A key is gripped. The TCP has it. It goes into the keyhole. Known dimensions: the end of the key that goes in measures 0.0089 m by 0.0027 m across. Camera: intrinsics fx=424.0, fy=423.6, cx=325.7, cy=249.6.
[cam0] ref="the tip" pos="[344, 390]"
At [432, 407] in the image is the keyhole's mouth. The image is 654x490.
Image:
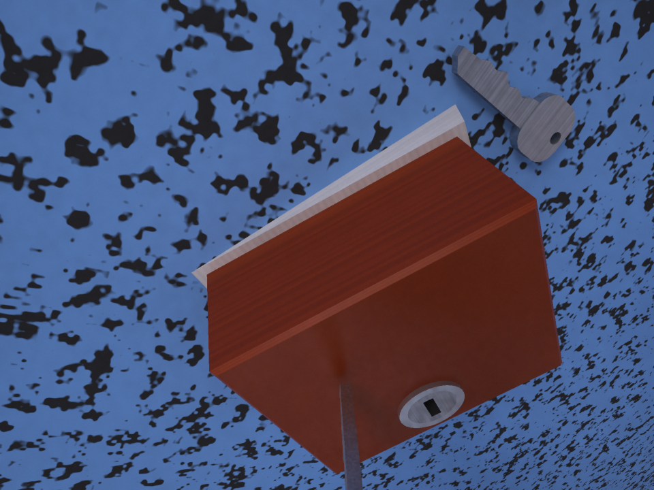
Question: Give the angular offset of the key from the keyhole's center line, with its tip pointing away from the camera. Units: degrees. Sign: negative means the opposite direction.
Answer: 19
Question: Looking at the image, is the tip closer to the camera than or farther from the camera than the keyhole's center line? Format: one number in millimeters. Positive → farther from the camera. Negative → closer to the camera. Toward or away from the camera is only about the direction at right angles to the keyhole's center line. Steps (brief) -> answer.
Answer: Tip at [344, 390], keyhole at [432, 407]
Gap along the axis ≈ 0.8 mm
Pushed straight in, it lands at [344, 387]
Its miss has a component of 51.5 px closer to the camera
Scale that way ≈ 2.01 px/mm
Offset = 51.5 / 2.01 = 25.6 mm
Final answer: -25.6
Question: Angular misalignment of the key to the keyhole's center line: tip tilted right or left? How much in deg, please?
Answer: Right, 7°
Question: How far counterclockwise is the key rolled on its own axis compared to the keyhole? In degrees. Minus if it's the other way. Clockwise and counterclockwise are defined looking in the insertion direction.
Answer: -27
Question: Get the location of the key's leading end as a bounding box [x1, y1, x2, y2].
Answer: [339, 385, 350, 394]
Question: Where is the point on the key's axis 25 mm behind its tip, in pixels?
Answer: [352, 477]
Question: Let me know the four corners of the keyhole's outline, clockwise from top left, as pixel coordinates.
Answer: [422, 402], [432, 397], [441, 412], [431, 416]
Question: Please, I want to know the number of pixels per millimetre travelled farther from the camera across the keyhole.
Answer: 1.8
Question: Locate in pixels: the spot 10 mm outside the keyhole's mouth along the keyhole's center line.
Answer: [448, 440]
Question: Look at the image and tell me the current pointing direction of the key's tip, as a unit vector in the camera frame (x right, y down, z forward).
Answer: [-0.02, -0.37, 0.93]
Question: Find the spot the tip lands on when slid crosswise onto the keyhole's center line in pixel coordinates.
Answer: [433, 409]
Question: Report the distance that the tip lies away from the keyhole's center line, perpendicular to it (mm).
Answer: 32.3 mm
